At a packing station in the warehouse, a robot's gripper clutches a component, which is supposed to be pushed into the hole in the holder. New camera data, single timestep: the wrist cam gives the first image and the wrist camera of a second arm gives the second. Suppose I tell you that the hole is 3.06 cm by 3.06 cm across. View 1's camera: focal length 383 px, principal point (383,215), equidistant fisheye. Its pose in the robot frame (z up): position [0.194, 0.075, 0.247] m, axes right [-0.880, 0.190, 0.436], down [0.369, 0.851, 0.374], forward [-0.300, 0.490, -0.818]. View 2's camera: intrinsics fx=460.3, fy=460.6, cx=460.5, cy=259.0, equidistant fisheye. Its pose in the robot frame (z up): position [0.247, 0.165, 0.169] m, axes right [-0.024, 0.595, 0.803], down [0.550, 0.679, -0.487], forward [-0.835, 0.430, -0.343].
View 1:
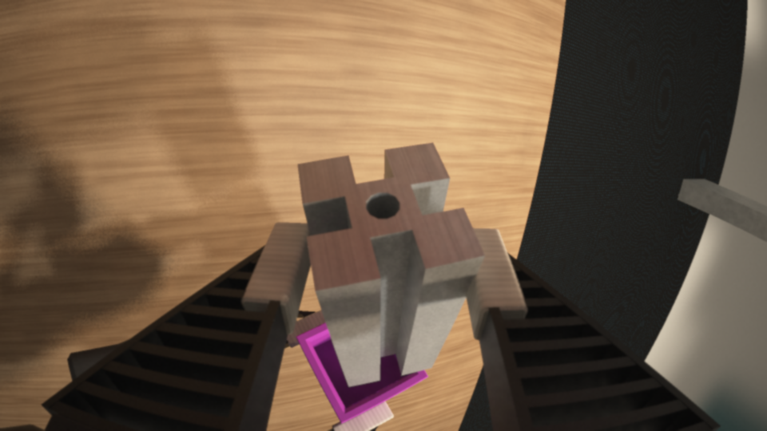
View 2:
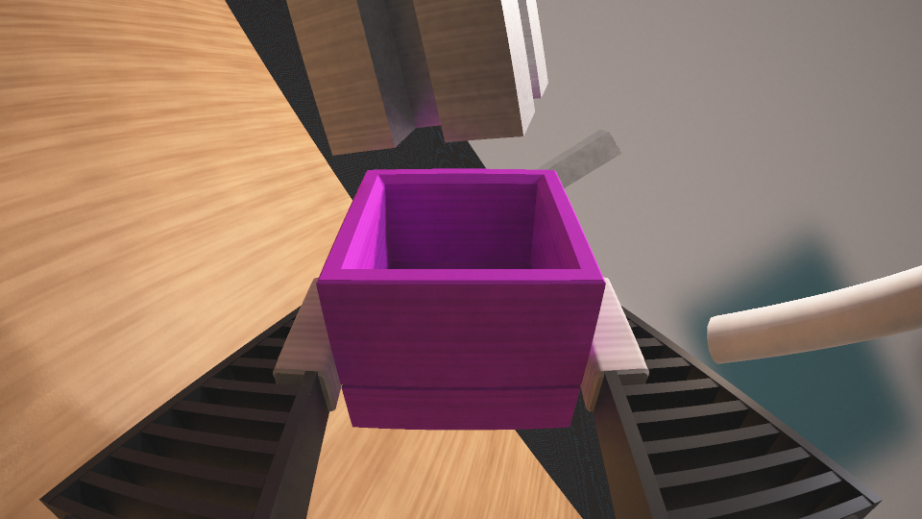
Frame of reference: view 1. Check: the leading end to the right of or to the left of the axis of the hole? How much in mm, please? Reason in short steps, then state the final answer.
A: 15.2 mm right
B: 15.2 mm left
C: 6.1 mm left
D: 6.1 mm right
Leading end at (381,339), hole at (361,357)
Gap along the axis ≈ 15.0 mm
Pushed straight in, it lands at (377,345)
Its miss has a component of 15.3 px to the right
Scale that way ≈ 2.5 px/mm
Offset = 15.3 / 2.5 = 6.1 mm
Final answer: D
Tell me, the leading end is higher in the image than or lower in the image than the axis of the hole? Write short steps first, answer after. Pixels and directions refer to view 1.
Leading end at (381,339), hole at (361,357)
Gap along the axis ≈ 15.0 mm
Pushed straight in, it lands at (377,345)
Its miss has a component of 13.2 px toward the top of the picture
Scale that way ≈ 2.43 px/mm
Offset = 13.2 / 2.43 = 5.4 mm
Final answer: higher
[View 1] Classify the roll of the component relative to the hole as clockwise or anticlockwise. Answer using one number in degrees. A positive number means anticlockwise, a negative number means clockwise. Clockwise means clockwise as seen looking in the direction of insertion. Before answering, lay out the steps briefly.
Across its leading end, its midline runs from (340,347) to (420,330)
Matched to the hole, that would run from (344,358) to (415,320)
So it's rolled about 16° clockwise
Final answer: -16
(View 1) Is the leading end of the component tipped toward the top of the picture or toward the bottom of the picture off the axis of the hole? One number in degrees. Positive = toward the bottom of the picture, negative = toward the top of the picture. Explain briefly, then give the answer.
Leading end at (381,339)
50 mm back along its center line: (381,275)
If it were straight, that would be at (402,307)
The difference has a component of 32.2 px toward the top of the picture
At about 3.89 px/mm, that's 32.2 / 3.89 = 8.3 mm
Its rear end leans asin(8.3 / 50) = 10° that way, so its leading end points toward the bottom of the picture
Final answer: 10
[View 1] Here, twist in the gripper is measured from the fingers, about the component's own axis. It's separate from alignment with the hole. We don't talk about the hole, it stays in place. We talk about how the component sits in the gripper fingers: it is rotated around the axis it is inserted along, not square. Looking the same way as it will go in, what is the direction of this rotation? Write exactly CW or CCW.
CCW
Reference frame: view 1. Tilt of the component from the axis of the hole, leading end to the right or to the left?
right
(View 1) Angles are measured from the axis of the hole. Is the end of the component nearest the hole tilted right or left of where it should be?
right
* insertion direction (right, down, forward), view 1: [-0.11, 0.46, 0.88]
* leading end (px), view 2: (450,112)
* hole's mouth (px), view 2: (460,212)
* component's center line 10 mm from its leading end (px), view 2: (438,56)
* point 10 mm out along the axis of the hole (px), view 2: (460,156)
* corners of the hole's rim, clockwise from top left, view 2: (384,177), (537,177), (568,263), (353,263)
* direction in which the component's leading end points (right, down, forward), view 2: [0.19, 0.82, 0.54]
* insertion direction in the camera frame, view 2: [0.00, 0.84, 0.55]
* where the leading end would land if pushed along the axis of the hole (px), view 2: (451,192)
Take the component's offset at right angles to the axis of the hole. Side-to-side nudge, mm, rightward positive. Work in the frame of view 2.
1.7 mm
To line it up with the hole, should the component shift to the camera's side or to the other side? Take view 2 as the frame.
the camera's side
